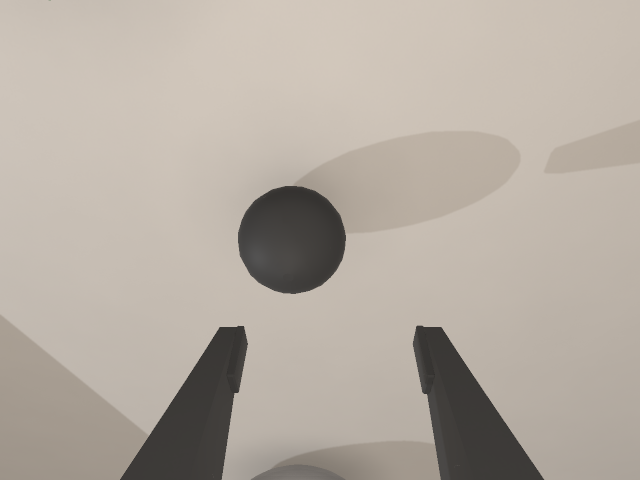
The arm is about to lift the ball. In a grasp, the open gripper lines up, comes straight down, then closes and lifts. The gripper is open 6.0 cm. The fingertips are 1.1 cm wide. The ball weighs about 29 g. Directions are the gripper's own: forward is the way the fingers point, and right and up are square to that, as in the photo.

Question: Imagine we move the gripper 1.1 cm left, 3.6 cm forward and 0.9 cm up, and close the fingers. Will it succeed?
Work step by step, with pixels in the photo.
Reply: Open fingertips: (230, 250) and (374, 249)
Their height above the table: 2.7 cm
Way in: clear.
The fingers overlap it by 1.8 cm from their tips.
Width at the pads: 4.3 cm
Once gripped, the pads press on it about 10° from head-on.
Weight: about 29 g
Center of mass: (292, 239), 0.2 cm horizontally from the middle of where it's gripped
The pads can hold that.
Answer: Yes

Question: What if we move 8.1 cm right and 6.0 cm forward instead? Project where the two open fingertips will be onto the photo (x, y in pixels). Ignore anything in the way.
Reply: (436, 230) and (565, 230)

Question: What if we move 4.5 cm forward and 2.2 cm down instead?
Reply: (267, 286) and (392, 286)

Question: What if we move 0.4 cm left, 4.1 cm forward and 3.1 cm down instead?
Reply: (259, 306) and (382, 305)

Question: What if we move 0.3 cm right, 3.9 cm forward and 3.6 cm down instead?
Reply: (274, 316) and (396, 316)

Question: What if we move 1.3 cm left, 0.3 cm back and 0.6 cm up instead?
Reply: (205, 331) and (379, 331)

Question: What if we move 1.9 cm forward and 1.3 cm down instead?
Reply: (258, 316) and (402, 316)
